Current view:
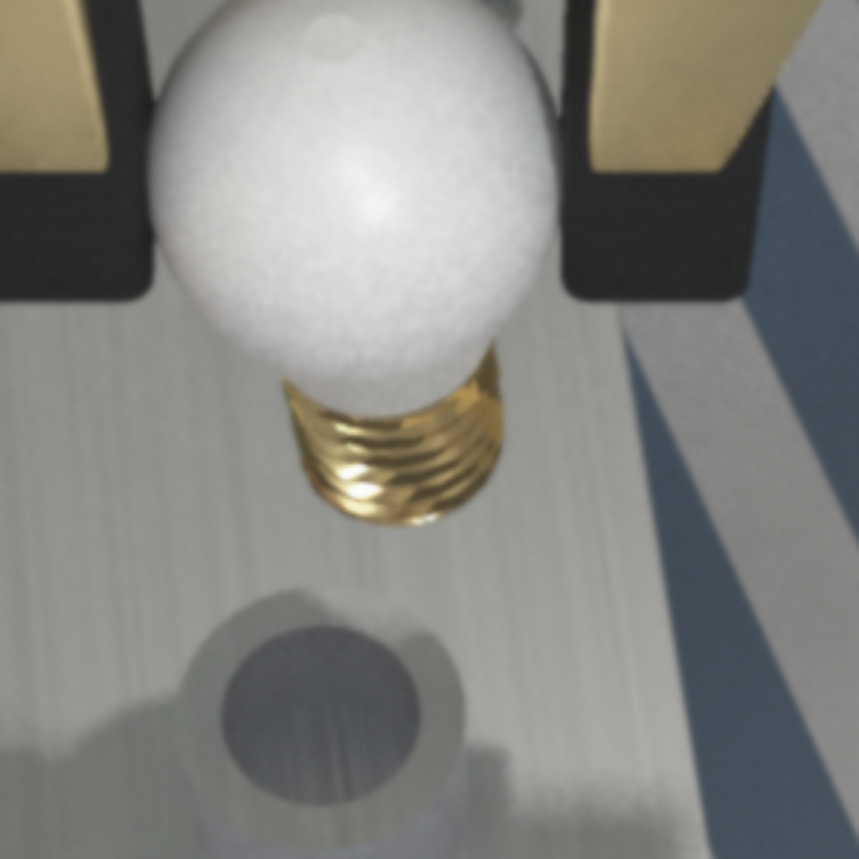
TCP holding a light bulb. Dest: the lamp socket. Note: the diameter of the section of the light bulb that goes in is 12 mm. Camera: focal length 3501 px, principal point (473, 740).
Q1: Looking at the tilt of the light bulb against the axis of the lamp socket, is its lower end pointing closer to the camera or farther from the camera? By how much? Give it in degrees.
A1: 3° closer
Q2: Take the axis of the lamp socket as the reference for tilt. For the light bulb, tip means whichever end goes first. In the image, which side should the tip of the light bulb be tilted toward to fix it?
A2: Left
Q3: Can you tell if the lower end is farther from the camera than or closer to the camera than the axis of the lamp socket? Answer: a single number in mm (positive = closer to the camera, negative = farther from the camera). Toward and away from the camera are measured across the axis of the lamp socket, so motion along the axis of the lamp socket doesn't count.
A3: -3.7
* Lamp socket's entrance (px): (320, 715)
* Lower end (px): (402, 442)
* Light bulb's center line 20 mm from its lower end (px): (366, 234)
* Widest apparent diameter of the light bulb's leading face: 202 px
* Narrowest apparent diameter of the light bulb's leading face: 170 px
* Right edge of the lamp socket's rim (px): (420, 708)
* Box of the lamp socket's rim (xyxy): [221, 625, 420, 806]
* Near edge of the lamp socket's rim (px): (326, 806)
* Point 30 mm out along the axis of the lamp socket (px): (299, 485)
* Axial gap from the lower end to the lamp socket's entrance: 27.7 mm
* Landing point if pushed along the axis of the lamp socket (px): (410, 657)
